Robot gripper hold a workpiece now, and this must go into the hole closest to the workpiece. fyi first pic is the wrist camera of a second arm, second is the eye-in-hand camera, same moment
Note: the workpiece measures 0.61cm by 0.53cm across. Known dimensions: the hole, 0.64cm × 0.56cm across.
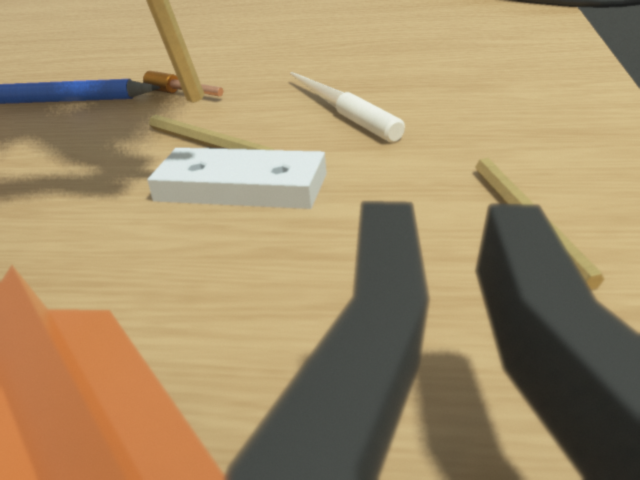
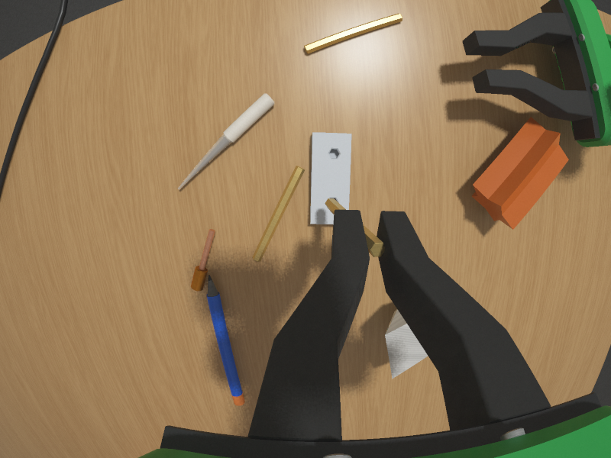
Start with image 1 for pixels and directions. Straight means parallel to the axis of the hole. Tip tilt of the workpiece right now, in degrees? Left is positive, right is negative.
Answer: -9°

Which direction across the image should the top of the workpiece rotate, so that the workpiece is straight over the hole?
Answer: Right

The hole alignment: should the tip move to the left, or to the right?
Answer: left

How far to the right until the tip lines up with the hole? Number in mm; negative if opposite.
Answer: -4.5

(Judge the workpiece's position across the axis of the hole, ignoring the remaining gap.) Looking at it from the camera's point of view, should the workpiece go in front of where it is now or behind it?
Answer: front

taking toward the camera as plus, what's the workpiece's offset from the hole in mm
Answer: -1.1 mm

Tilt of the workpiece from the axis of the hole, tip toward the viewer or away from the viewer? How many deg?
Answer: away, 8°

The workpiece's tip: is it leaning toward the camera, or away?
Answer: away
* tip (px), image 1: (196, 98)
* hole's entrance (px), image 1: (196, 166)
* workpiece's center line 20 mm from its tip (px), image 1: (173, 42)
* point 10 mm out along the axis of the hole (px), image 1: (190, 139)
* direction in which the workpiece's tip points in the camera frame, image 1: [0.20, 0.70, 0.69]
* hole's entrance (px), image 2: (332, 202)
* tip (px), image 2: (330, 203)
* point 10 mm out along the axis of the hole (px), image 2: (333, 205)
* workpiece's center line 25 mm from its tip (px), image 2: (343, 216)
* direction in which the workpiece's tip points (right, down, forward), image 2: [-0.18, -0.32, 0.93]
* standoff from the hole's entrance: 23.2 mm
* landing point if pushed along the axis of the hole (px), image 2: (328, 196)
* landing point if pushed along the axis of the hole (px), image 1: (209, 162)

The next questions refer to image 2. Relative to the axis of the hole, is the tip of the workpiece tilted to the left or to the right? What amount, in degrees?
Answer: left, 11°

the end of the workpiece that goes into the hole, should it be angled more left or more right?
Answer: right
